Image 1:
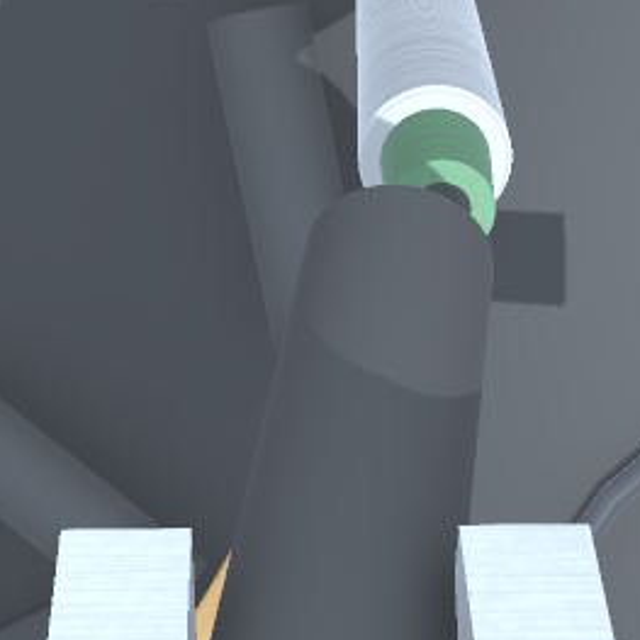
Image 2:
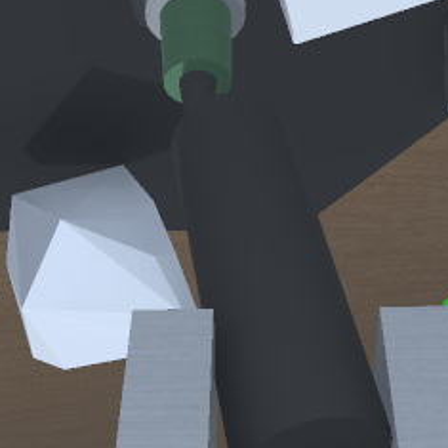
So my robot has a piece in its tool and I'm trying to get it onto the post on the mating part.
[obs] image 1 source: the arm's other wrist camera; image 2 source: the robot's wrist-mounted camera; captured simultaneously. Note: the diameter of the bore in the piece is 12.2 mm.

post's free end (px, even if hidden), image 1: (446, 247)
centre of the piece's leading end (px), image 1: (399, 260)
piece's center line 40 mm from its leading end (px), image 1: (337, 625)
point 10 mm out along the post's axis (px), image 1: (452, 295)
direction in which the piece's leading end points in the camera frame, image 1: [0.16, -0.62, 0.77]
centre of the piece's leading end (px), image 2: (229, 139)
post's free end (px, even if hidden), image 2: (199, 129)
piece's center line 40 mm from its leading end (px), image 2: (288, 360)
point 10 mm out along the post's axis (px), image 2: (201, 188)
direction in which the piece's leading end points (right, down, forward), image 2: [-0.18, -0.60, 0.78]
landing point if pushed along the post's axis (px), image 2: (229, 127)
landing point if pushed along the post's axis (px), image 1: (398, 249)
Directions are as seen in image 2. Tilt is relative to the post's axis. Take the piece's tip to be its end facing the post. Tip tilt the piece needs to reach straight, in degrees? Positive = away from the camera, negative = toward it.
-15°
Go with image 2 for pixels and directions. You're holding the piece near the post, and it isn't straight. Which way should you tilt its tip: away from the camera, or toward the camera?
toward
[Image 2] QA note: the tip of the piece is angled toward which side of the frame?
Left
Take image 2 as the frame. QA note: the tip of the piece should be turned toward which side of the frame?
Right
